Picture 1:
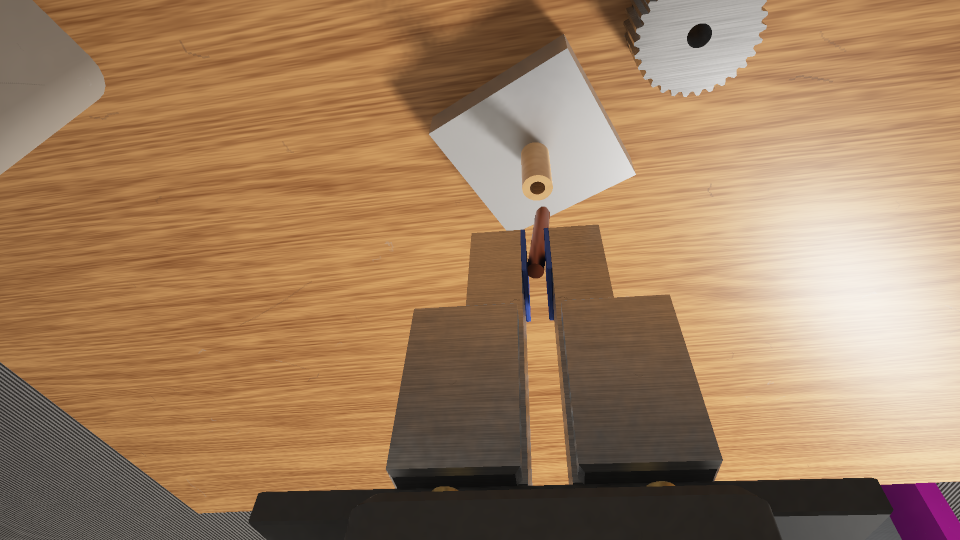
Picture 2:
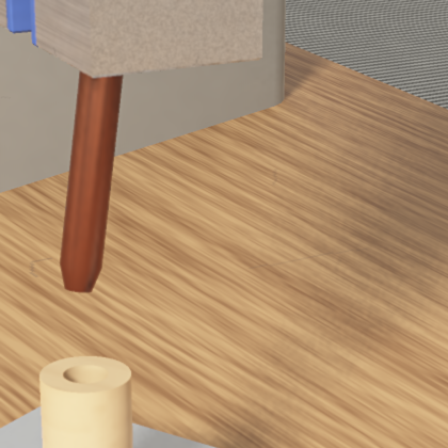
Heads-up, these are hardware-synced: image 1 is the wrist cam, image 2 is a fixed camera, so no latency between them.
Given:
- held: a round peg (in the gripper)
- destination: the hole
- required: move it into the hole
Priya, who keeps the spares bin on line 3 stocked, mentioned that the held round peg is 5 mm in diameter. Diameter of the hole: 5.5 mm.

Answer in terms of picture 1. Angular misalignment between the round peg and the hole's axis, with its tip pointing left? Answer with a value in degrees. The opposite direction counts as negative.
-6

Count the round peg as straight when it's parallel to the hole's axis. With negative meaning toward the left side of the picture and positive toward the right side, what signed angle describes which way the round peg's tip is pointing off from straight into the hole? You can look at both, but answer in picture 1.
+6°

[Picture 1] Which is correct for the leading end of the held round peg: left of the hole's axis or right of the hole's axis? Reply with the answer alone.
right

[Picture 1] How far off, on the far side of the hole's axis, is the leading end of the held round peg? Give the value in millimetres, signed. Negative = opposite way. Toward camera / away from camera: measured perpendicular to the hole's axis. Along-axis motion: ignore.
1.3

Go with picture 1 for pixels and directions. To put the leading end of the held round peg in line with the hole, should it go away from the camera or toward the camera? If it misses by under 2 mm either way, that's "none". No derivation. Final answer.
none

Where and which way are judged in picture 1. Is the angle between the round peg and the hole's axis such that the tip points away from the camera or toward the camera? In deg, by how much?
away, 11 deg

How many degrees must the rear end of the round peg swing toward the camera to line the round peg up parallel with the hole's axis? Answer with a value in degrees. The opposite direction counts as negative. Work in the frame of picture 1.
-11
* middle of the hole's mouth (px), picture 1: [537, 188]
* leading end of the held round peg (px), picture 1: [543, 210]
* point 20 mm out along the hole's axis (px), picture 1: [540, 222]
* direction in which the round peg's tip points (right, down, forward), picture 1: [0.15, -0.53, 0.84]
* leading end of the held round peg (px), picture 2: [78, 289]
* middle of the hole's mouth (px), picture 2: [85, 374]
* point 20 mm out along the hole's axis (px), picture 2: [80, 220]
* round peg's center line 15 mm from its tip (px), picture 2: [91, 165]
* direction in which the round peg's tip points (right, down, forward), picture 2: [-0.16, 0.96, 0.23]
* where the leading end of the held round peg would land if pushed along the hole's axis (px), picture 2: [81, 380]
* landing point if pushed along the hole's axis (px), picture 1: [541, 190]

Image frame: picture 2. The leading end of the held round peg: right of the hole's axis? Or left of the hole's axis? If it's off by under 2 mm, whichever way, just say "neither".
neither
